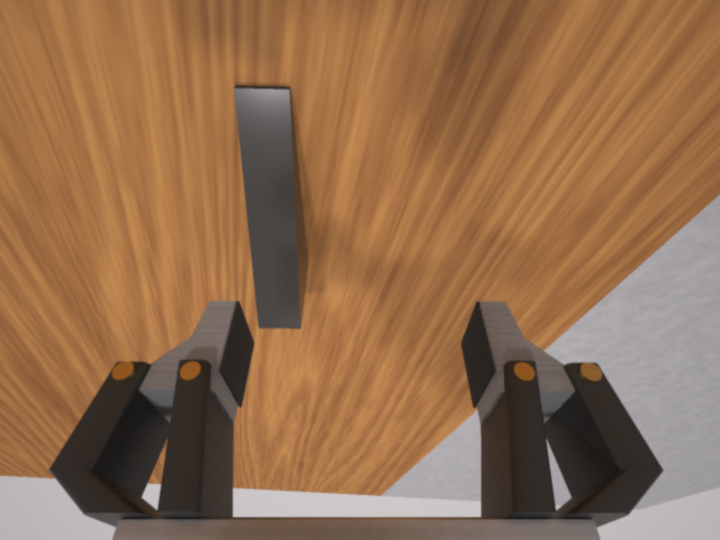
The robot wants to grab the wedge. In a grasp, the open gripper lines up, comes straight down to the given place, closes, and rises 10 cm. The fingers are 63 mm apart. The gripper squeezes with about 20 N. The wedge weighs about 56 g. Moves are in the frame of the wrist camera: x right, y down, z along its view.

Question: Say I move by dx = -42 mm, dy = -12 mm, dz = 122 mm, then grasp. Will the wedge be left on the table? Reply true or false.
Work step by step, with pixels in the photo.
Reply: Open fingertips: [234, 275] and [341, 276]
Their height above the table: 12 mm
Way in: clear.
The fingers overlap it by 36 mm from their tips.
Width at the pads: 23 mm
Once gripped, the pads press on it head-on.
Weight: about 56 g
Center of mass: [278, 235], 35 mm horizontally from the middle of where it's gripped
The pads can hold that.
Answer: false
